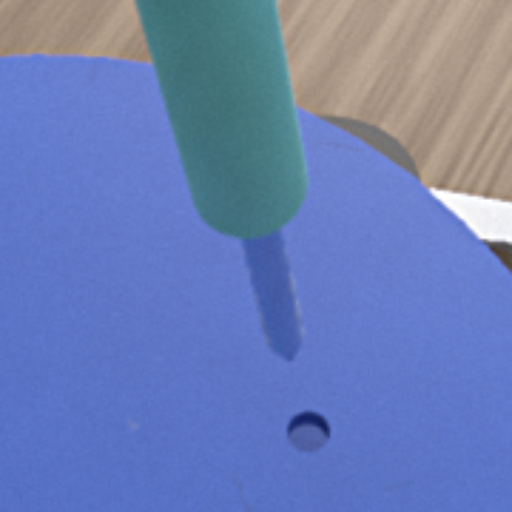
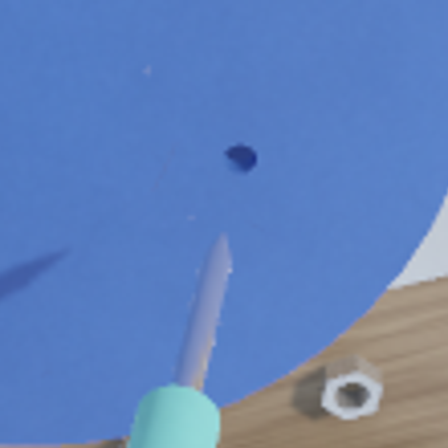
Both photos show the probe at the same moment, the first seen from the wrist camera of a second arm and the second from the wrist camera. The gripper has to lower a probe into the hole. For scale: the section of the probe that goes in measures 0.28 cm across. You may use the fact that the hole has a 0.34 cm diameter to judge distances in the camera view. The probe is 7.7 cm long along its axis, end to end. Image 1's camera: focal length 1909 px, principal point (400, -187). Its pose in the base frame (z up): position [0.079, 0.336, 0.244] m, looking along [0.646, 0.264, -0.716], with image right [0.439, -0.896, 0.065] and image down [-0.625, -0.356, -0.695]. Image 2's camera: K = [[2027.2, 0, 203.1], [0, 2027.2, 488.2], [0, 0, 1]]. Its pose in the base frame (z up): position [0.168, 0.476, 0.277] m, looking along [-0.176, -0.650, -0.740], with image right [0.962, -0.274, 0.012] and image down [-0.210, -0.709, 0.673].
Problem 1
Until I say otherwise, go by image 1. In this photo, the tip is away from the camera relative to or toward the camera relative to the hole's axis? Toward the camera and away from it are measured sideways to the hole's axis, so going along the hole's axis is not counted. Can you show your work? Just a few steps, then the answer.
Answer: Image 1: tip at (290, 359), hole at (308, 431)
Image 2: tip at (222, 234), hole at (239, 159)
Let g be the gap along the axis, d the offset away from image 1's camera, and s the offset to the right in image 1
s ≈ -1.7 mm
In image 1 it looks 5.0 mm out along the axis: 0.44 g + 0.9 d + 0.01 s = 5.0
In image 2 it looks 7.0 mm out along the axis: 0.55 g - 0.52 d + 0.66 s = 7.0
Solving: g = 13.7 mm, d = -1.1 mm
Answer: toward
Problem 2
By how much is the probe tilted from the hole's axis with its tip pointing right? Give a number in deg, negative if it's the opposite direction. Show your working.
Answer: Tip at (290, 359)
30 mm back along its center line: (245, 168)
If it were straight, that would be at (301, 121)
The difference has a component of 52.6 px left
At about 16.31 px/mm, that's 52.6 / 16.31 = 3.2 mm
Its rear end leans asin(3.2 / 30) = 6° that way, so its tip points right
Answer: 6
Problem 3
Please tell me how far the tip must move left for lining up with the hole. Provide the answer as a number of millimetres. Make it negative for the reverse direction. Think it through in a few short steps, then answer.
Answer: Tip at (290, 359), hole at (308, 431)
Gap along the axis ≈ 13.7 mm
Pushed straight in, it lands at (286, 444)
Its miss has a component of 21.2 px left
Scale that way ≈ 12.73 px/mm
Offset = 21.2 / 12.73 = 1.7 mm
Answer: -1.7
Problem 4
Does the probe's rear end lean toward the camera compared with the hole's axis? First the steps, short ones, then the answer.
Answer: Tip at (290, 359)
30 mm back along its center line: (245, 168)
If it were straight, that would be at (301, 121)
The difference has a component of 46.2 px toward the camera
At about 13.68 px/mm, that's 46.2 / 13.68 = 3.4 mm
Its rear end leans asin(3.4 / 30) = 7° that way, so its tip points away from the camera
Answer: yes
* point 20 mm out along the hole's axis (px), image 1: (316, 301)
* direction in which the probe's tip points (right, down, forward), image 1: [0.04, 0.61, 0.79]
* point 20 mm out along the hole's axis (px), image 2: (245, 277)
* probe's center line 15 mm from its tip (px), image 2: (200, 328)
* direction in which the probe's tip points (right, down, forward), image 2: [0.14, -0.66, 0.74]
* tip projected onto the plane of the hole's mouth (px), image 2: (220, 155)
